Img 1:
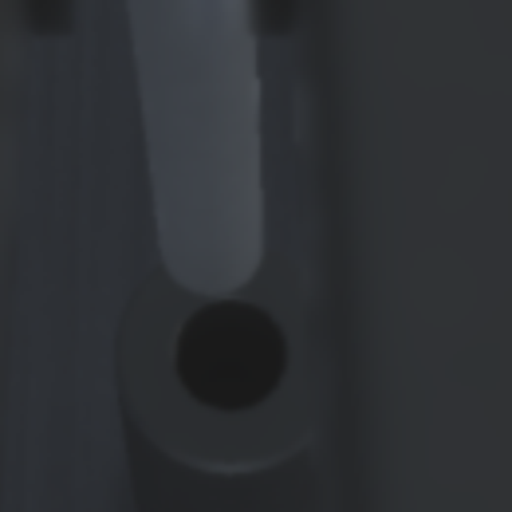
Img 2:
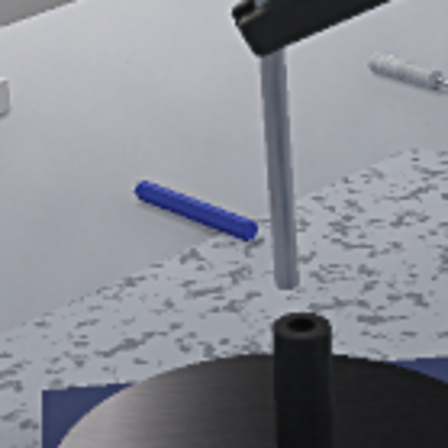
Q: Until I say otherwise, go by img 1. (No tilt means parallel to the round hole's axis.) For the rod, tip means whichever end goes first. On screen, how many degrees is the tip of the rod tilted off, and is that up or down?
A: 2°, down

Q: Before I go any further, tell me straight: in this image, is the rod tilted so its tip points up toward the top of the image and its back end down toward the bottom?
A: No

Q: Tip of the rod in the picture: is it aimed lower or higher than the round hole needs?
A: lower

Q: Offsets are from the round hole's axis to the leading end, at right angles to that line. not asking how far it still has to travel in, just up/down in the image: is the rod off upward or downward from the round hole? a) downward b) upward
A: b

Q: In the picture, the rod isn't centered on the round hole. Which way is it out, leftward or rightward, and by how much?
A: Leftward, 0.8 mm

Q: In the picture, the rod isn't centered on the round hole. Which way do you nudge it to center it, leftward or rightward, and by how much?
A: Rightward, 0.8 mm
